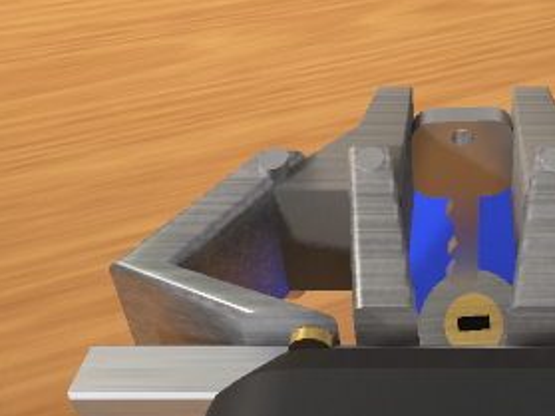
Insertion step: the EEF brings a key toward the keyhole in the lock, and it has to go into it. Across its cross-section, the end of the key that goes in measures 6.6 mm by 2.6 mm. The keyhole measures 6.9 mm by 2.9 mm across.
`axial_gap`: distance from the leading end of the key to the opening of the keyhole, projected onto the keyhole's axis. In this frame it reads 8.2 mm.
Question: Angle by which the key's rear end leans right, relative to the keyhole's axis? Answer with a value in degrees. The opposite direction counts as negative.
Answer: +1.2

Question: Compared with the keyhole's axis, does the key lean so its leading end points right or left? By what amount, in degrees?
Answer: left, 1.2°

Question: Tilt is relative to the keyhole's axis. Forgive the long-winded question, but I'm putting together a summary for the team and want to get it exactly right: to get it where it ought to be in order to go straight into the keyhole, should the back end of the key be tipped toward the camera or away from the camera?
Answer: Toward

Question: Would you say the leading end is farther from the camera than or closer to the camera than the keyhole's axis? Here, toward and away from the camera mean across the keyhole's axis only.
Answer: farther

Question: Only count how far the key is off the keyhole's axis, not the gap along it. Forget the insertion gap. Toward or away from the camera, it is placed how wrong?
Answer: Too far away from the camera

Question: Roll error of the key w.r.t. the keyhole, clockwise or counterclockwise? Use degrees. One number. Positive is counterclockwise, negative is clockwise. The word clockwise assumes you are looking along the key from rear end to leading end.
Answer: -1.0

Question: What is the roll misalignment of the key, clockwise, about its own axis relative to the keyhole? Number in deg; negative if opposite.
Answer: +1.0

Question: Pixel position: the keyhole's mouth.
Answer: (473, 323)

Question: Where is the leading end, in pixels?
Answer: (461, 282)

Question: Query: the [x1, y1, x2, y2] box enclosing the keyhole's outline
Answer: [457, 314, 490, 331]

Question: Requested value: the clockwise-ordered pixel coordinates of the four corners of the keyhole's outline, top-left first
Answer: (457, 317), (489, 314), (490, 329), (458, 331)

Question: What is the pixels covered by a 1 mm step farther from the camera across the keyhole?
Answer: 5.0

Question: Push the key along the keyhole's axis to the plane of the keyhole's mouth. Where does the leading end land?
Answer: (462, 304)
